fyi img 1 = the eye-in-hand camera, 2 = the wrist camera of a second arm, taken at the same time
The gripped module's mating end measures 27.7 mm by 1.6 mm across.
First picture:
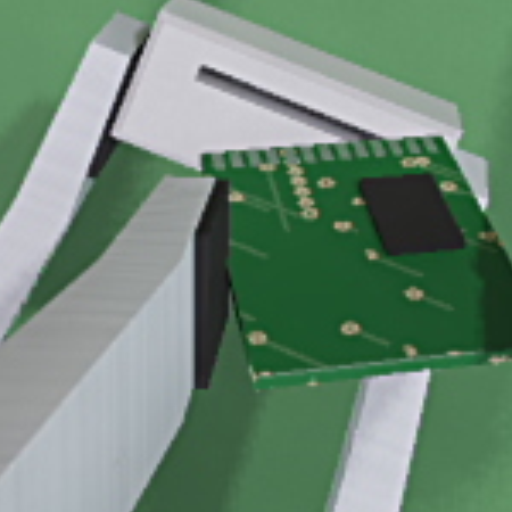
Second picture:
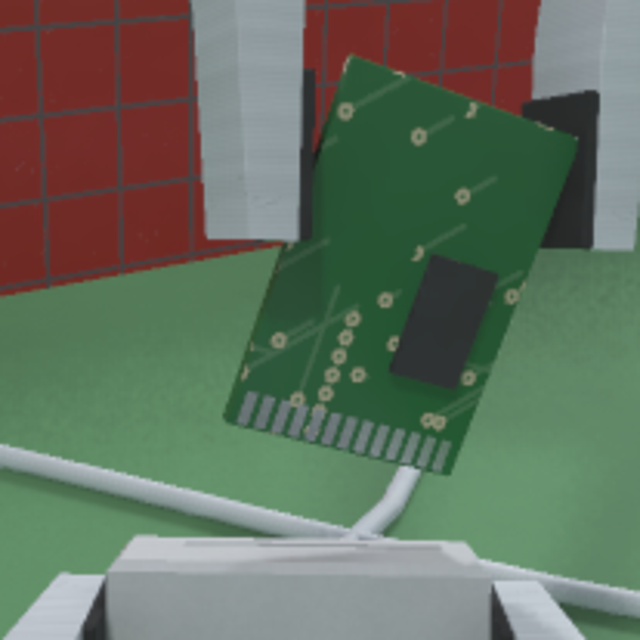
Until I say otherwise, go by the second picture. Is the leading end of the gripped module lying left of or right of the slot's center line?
Right
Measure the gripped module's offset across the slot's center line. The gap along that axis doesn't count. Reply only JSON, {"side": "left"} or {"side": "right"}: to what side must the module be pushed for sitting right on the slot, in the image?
{"side": "left"}
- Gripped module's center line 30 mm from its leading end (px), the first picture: (383, 303)
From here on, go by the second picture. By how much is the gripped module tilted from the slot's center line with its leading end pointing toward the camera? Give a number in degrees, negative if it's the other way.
-10
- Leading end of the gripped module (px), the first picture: (322, 148)
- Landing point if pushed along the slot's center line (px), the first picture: (326, 127)
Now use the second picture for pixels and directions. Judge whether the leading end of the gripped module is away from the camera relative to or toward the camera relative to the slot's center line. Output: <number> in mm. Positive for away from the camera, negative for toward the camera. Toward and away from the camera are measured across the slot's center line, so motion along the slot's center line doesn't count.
-0.4
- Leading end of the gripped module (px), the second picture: (339, 448)
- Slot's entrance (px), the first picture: (307, 115)
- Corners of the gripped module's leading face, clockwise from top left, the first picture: (199, 152), (441, 133), (440, 145), (199, 164)
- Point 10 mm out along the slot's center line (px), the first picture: (302, 134)
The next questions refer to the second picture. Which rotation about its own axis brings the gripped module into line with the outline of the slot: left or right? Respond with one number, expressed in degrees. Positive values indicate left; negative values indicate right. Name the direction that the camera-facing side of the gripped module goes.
22
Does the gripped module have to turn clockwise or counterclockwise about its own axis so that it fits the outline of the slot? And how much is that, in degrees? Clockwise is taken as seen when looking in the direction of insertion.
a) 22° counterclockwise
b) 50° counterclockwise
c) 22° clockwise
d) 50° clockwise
c
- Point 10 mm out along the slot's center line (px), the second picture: (314, 454)
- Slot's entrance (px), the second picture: (313, 545)
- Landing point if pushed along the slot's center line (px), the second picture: (337, 546)
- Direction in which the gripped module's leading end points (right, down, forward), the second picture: [-0.33, 0.92, 0.21]
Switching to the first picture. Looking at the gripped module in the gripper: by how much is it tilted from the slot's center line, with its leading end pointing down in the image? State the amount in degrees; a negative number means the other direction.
-16
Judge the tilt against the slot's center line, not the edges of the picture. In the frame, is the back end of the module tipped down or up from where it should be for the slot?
down
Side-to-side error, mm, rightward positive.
2.3 mm
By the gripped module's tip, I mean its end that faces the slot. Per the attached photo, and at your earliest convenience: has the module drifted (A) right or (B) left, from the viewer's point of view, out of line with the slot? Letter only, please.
A
